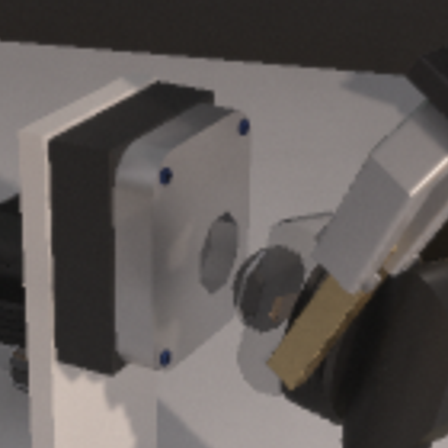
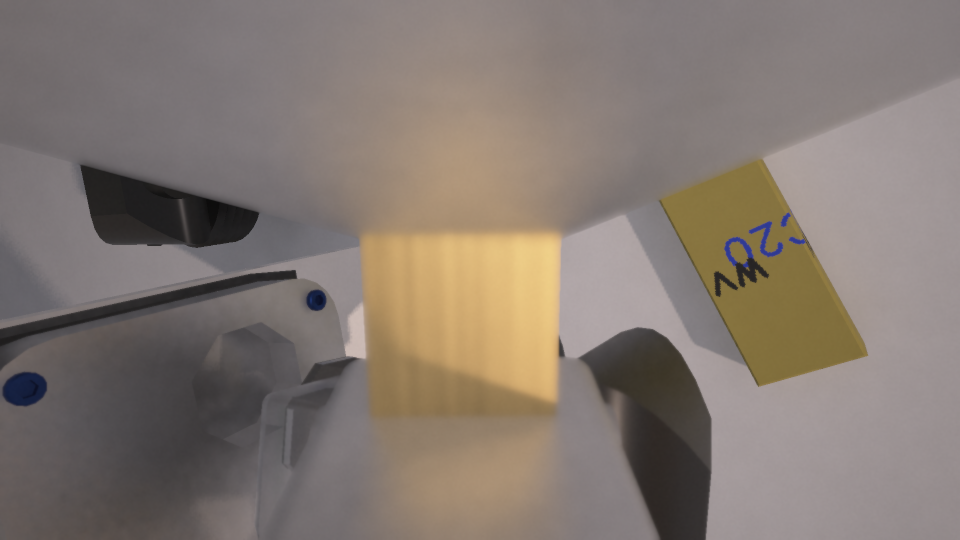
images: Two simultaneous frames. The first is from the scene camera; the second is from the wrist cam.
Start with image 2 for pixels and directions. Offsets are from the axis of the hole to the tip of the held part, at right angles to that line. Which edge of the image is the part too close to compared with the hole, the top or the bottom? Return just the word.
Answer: bottom
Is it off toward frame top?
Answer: No
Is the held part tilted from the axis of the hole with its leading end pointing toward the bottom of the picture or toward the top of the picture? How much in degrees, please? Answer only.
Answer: 5° up
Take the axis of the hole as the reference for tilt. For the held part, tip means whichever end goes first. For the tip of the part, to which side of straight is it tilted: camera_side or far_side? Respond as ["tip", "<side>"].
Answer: ["tip", "camera_side"]
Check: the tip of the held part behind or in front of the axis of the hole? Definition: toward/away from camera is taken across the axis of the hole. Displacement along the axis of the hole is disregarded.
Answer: Behind
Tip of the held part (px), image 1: (245, 276)
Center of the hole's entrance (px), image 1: (219, 253)
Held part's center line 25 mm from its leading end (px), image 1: (324, 313)
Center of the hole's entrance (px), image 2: (252, 383)
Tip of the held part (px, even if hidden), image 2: (305, 413)
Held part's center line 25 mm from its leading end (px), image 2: (428, 442)
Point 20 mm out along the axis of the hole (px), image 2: (326, 390)
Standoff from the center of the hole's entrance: 10.7 mm
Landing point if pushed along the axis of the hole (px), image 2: (268, 408)
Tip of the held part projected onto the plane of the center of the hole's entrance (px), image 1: (209, 268)
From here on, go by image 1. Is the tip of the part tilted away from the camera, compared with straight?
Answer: Yes
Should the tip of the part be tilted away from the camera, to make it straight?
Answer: No
